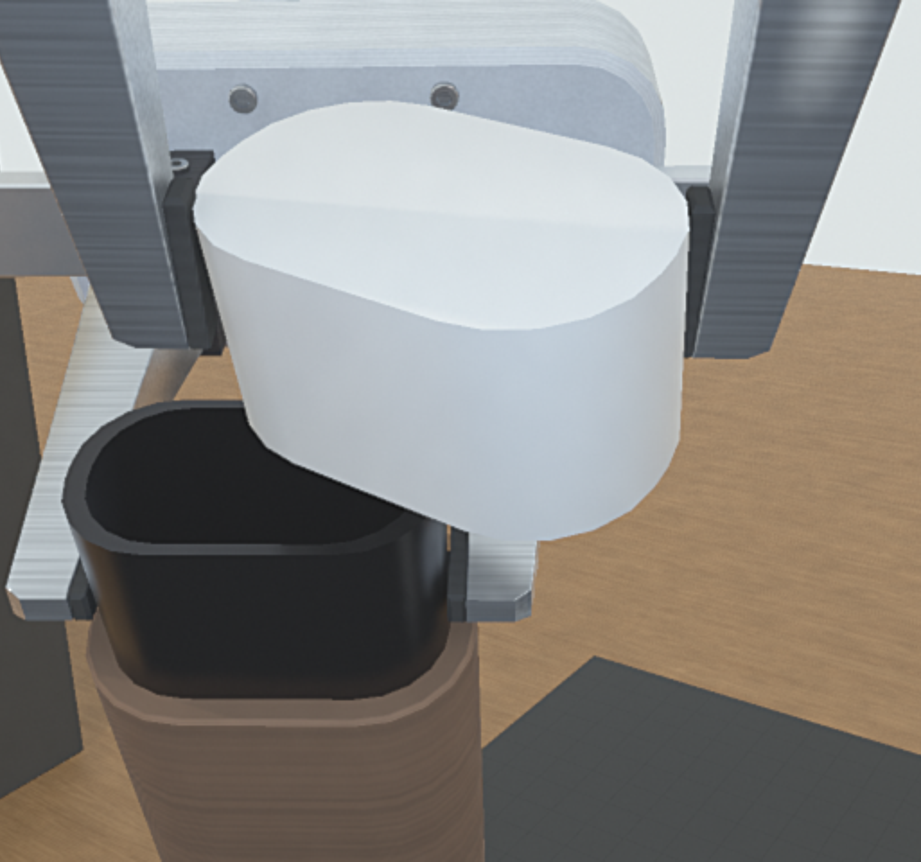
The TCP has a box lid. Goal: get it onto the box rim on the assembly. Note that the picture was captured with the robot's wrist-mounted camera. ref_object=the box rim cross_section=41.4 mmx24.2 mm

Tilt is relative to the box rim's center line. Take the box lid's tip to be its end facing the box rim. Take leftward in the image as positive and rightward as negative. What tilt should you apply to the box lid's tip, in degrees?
3°

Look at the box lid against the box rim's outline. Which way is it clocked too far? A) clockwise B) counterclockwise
A

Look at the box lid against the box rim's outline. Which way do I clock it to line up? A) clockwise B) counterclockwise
B

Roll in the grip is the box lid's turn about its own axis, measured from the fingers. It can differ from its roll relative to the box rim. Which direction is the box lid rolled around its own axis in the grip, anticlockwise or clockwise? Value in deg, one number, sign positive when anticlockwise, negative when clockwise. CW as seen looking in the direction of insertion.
-30

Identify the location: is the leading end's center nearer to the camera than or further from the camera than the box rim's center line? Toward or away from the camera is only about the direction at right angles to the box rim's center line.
nearer

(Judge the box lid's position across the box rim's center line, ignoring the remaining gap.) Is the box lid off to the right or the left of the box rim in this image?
The right

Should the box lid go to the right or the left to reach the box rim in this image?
The left
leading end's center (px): (455, 406)
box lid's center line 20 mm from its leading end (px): (437, 246)
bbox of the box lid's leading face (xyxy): [246, 298, 677, 542]
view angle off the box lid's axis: 49°
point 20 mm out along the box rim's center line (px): (225, 326)
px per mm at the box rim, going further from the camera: 6.3
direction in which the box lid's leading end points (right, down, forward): [0.08, 0.73, 0.68]
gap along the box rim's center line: 9.1 mm
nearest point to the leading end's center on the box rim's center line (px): (242, 409)
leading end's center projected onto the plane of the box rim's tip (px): (458, 469)
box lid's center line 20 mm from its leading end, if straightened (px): (449, 245)
